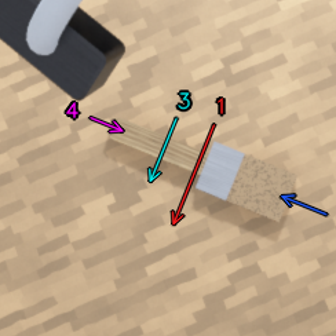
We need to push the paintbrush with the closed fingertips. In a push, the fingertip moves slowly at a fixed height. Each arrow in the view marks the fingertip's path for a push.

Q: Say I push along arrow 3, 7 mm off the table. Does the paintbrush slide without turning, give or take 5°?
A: No
